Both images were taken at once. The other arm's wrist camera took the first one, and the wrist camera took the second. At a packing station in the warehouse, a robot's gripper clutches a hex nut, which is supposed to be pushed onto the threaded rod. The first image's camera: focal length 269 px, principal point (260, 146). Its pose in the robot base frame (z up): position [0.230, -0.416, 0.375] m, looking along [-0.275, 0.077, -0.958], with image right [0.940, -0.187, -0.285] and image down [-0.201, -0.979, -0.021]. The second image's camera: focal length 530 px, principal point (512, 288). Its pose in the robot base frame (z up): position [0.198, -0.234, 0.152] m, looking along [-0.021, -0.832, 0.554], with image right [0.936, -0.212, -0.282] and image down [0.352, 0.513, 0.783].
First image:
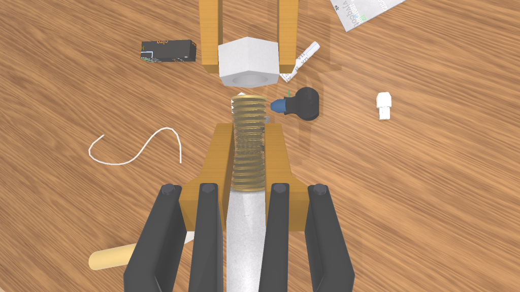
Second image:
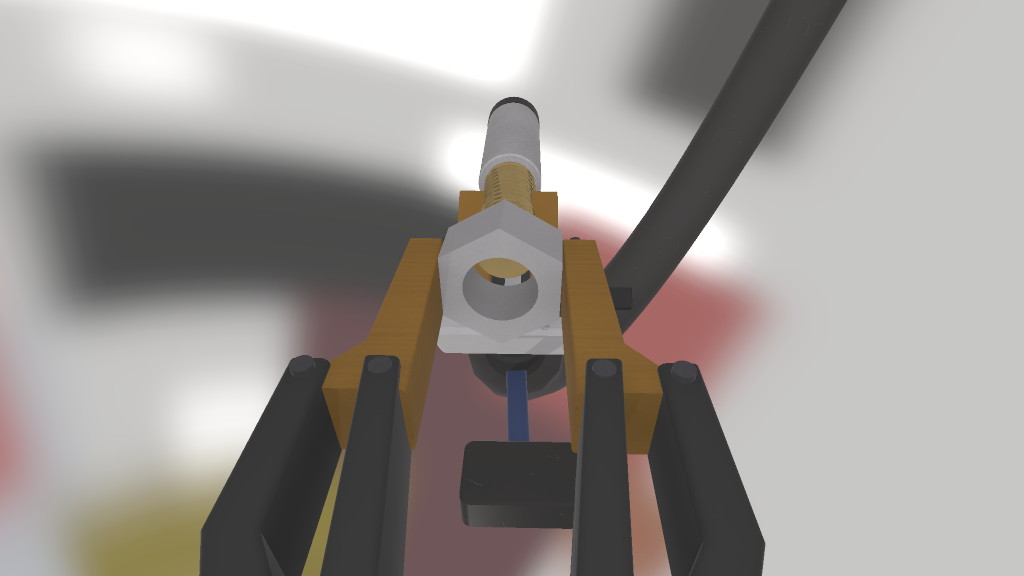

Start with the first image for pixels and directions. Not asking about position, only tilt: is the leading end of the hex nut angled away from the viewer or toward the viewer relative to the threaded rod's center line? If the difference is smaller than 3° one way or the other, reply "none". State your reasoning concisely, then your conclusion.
Leading end at (250, 80)
10 mm back along its center line: (249, 62)
If it were straight, that would be at (250, 62)
The difference has a component of 0.2 px away from the viewer
At about 0.52 px/mm, that's 0.2 / 0.52 = 0.4 mm
Its back end leans asin(0.4 / 10) = 2° that way, so its leading end points toward the viewer
So: none
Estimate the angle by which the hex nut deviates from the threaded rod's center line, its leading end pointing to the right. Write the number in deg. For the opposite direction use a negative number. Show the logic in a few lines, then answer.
Leading end at (250, 80)
10 mm back along its center line: (249, 62)
If it were straight, that would be at (250, 62)
The difference has a component of 0.8 px to the left
At about 1.77 px/mm, that's 0.8 / 1.77 = 0.5 mm
Its back end leans asin(0.5 / 10) = 3° that way, so its leading end points to the right
So: 3
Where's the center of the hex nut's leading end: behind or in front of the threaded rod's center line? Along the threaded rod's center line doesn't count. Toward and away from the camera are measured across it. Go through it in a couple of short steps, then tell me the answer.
The first image: leading end at (250, 80), threaded rod at (249, 97)
The second image: leading end at (505, 257), threaded rod at (505, 254)
Let g be the gap along the axis, d the offset away from the first image's camera, and s the offset to the right in the first image
s ≈ 0.6 mm
In the first image it looks 9.6 mm out along the axis: 0.99 g - 0.16 d = 9.6
In the second image it looks 0.7 mm out along the axis: 0.55 g - 0.83 d - 0.08 s = 0.7
Solving: g = 10.7 mm, d = 6.2 mm
So: behind
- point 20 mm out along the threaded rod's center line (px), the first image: (248, 60)
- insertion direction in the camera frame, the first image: [0.00, 1.00, 0.01]
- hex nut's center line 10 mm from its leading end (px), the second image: (502, 275)
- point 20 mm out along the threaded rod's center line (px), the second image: (503, 293)
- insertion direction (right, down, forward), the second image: [0.02, -0.60, 0.80]
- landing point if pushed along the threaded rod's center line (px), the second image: (506, 237)
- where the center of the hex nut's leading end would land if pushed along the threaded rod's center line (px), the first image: (250, 99)
